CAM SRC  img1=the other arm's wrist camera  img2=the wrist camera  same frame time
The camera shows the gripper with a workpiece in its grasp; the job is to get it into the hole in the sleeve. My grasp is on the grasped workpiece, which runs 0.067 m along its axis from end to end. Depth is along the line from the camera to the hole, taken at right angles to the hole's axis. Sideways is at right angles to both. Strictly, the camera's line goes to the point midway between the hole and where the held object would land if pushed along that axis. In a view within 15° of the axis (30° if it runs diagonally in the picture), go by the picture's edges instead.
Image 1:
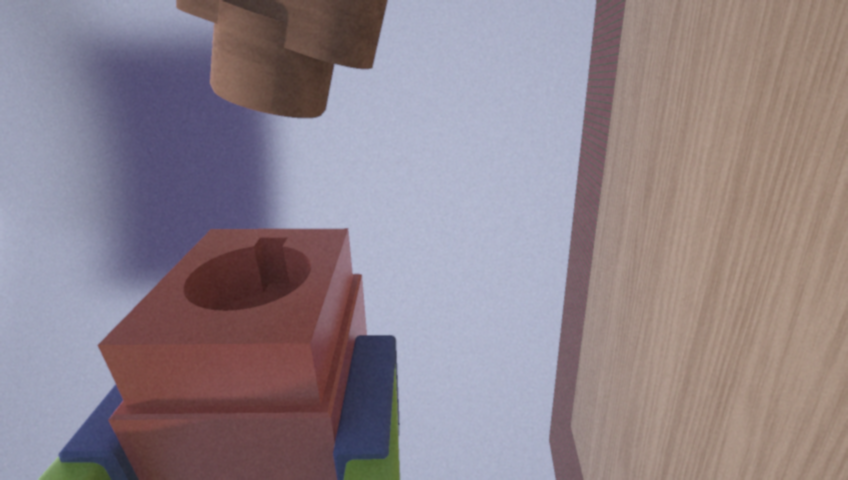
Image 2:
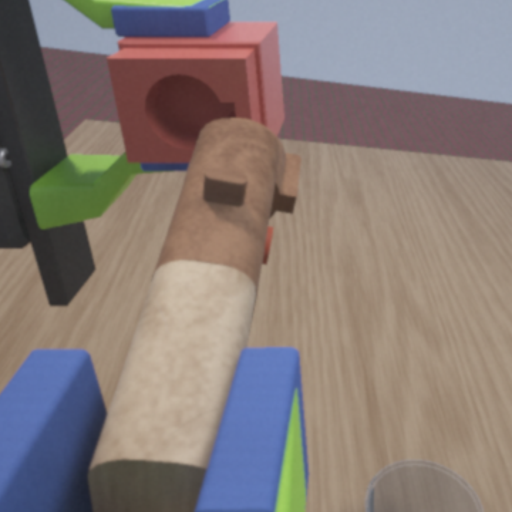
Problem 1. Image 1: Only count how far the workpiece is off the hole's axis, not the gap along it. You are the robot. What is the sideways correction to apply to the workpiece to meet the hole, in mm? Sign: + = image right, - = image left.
-7.5 mm

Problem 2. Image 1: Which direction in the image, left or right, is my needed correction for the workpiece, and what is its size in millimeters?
Left, 7.5 mm

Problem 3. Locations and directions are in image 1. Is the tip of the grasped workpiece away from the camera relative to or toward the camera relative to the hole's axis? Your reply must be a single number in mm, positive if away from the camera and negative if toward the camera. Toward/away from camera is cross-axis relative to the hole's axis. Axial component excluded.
+15.2

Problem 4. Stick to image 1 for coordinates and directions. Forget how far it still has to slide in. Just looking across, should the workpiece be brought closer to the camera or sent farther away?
closer

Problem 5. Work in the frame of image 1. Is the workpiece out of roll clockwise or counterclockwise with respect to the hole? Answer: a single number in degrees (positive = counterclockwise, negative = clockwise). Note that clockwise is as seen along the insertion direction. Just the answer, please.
-14

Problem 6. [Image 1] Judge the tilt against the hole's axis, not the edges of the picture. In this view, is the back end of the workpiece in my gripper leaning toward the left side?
No

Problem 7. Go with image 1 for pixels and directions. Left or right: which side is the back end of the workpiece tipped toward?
Right
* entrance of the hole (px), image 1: (250, 274)
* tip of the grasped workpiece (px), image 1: (270, 100)
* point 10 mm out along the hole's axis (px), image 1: (235, 210)
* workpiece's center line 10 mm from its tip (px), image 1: (279, 32)
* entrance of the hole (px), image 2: (184, 112)
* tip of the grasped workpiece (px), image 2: (242, 152)
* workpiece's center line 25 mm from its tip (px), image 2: (220, 246)
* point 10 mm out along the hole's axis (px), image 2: (170, 127)
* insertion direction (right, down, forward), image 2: [-0.02, -0.45, 0.89]
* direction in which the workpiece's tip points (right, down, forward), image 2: [-0.03, -0.69, 0.73]
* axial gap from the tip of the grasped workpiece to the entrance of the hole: 21.4 mm
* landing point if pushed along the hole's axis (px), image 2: (260, 118)
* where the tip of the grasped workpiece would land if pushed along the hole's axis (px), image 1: (290, 223)

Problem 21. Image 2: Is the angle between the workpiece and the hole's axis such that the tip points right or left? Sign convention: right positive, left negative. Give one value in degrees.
-1
